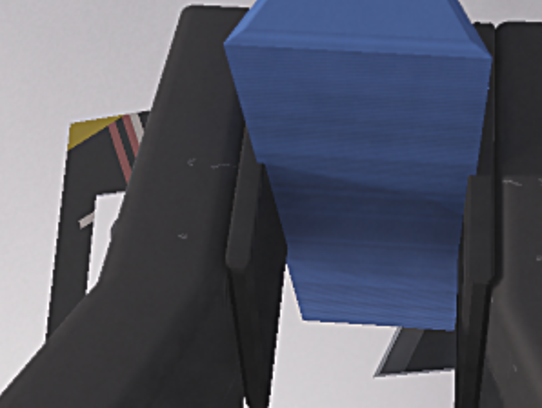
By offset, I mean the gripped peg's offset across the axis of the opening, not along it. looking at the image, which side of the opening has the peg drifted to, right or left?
left
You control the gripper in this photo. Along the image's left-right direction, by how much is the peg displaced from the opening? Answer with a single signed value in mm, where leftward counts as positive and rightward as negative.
+1 mm
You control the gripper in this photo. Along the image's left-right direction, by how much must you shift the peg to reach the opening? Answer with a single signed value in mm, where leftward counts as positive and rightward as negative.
-1 mm
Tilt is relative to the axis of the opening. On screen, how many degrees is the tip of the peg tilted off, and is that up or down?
2°, up
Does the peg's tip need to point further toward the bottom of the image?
Yes
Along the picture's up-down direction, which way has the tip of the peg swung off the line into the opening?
Upward
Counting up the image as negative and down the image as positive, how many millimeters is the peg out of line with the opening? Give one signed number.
-1 mm
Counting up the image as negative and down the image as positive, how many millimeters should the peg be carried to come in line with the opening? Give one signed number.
+1 mm
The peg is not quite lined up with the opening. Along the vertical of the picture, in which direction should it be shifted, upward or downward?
Downward
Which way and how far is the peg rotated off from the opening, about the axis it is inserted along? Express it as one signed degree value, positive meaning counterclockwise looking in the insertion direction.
-4°
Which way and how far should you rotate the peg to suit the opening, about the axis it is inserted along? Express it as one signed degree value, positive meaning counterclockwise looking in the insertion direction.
+4°
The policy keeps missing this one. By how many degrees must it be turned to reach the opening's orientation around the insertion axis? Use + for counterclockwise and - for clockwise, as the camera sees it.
4°
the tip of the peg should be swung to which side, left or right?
right
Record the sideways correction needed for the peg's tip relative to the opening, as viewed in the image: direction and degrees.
Right, 22°
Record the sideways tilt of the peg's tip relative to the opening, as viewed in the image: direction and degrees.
Left, 22°
